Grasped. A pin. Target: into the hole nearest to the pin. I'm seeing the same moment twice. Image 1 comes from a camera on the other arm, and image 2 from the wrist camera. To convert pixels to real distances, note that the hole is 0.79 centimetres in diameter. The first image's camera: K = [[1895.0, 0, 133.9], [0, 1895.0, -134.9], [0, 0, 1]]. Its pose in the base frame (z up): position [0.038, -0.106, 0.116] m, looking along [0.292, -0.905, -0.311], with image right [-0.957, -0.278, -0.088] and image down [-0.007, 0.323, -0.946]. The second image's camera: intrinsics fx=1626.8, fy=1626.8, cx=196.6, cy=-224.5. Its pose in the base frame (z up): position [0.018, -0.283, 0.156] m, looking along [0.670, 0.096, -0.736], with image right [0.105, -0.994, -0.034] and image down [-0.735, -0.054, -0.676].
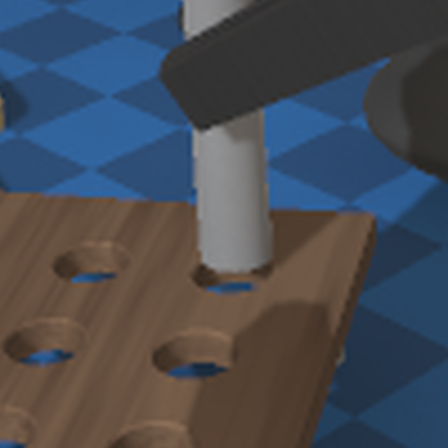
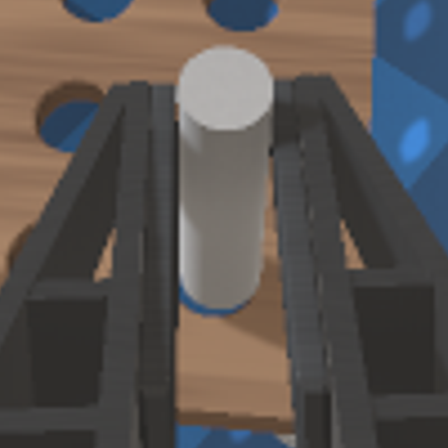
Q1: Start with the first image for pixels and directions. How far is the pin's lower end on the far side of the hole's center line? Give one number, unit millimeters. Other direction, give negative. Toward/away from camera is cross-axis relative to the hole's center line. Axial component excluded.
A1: 0.5
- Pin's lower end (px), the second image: (220, 270)
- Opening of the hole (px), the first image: (232, 271)
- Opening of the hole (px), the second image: (214, 273)
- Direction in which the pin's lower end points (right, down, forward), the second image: [0.00, 0.67, 0.74]
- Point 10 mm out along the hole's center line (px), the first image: (225, 185)
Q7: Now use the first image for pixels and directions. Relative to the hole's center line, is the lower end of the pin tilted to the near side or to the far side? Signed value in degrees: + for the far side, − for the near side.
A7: -2
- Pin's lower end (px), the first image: (236, 254)
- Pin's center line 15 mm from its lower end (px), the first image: (227, 121)
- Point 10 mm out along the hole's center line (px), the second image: (211, 222)
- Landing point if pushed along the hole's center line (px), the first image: (237, 268)
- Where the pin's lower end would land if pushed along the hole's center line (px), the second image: (220, 278)
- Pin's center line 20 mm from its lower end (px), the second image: (223, 162)
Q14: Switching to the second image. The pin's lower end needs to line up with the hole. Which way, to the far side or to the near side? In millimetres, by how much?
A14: 0.5 mm to the far side
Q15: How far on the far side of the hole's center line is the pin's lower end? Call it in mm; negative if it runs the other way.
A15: -0.5
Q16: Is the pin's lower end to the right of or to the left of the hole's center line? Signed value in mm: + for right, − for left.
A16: 0.6
